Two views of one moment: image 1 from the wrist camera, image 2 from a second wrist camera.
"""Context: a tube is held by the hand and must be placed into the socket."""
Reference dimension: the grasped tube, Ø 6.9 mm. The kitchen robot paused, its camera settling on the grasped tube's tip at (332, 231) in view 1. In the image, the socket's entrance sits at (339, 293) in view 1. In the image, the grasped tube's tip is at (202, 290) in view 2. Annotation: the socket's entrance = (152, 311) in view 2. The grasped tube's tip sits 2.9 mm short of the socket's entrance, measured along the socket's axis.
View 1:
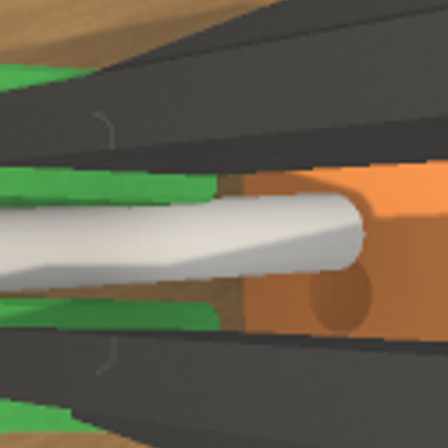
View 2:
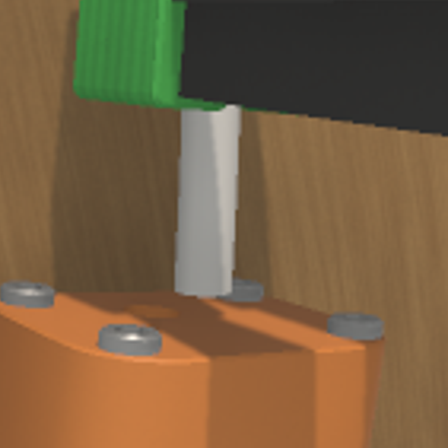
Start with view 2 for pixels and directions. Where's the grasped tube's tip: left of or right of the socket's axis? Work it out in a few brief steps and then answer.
Tip at (202, 290), socket at (152, 311)
Gap along the axis ≈ 2.9 mm
Pushed straight in, it lands at (199, 313)
Its miss has a component of 47.8 px right
Scale that way ≈ 8.36 px/mm
Offset = 47.8 / 8.36 = 5.7 mm
So: right
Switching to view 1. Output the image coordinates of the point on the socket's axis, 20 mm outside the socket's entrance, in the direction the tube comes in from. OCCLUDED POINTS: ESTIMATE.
(158, 289)
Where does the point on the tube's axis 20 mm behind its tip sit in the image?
(149, 241)
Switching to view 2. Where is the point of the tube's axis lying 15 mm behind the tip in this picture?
(208, 165)
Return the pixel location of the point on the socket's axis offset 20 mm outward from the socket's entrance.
(169, 144)
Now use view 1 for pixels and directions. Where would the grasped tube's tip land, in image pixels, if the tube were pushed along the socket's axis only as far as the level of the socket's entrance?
(357, 232)
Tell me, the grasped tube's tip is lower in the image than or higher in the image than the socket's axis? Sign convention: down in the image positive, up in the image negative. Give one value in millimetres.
-5.5
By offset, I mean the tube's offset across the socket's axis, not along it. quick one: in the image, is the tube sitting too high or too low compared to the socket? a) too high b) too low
a
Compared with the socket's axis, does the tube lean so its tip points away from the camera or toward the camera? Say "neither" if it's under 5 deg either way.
neither
